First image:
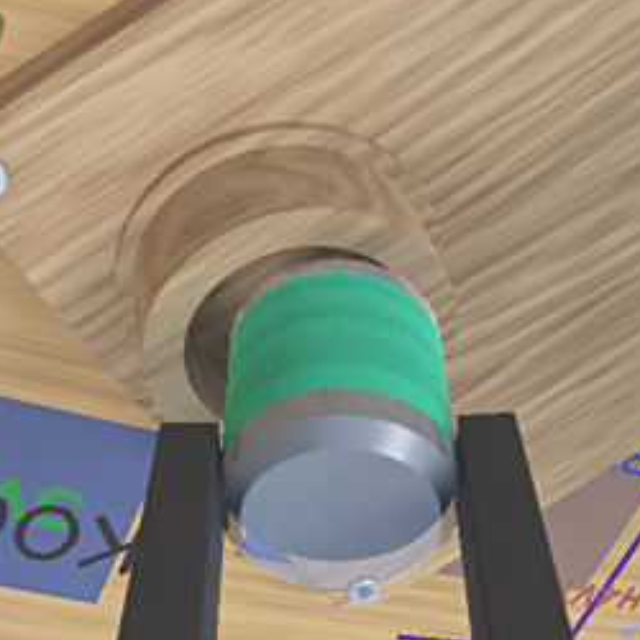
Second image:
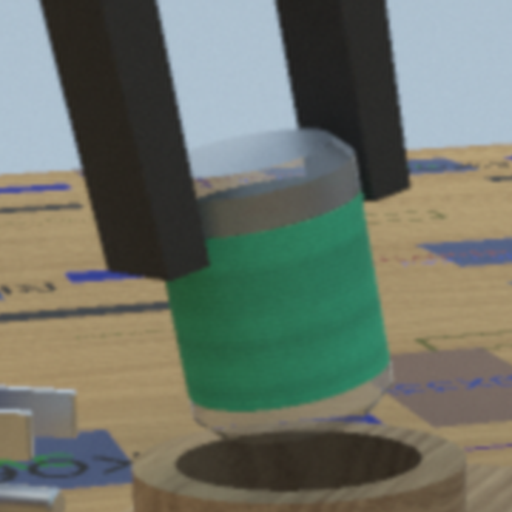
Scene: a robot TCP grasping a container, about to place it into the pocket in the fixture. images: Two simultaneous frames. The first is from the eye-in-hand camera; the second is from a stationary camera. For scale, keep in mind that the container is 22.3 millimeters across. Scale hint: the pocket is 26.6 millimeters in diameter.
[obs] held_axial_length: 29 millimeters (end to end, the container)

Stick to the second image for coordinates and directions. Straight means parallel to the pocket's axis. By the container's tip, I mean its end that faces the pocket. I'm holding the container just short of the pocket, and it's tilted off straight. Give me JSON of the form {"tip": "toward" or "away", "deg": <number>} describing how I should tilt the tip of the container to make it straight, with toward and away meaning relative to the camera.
{"tip": "toward", "deg": 6}
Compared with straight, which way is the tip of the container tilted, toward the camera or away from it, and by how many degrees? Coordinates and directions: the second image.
Away from the camera, 6°
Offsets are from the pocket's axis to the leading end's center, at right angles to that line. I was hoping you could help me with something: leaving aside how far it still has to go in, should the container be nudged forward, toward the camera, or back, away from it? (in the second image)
forward
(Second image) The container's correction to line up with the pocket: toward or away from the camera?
Toward
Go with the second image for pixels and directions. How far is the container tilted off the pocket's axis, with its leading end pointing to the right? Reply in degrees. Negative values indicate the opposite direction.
9
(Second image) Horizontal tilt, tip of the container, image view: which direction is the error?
Right
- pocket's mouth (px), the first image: (302, 345)
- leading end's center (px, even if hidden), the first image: (335, 334)
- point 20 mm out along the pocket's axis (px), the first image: (338, 463)
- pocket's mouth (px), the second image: (298, 459)
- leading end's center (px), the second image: (295, 412)
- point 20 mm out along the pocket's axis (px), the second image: (293, 275)
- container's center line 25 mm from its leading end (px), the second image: (253, 191)
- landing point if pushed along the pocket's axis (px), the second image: (296, 448)
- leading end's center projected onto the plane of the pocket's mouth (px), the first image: (327, 313)
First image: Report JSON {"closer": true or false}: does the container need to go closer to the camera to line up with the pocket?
{"closer": false}
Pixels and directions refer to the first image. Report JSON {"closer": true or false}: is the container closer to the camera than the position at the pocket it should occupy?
{"closer": true}
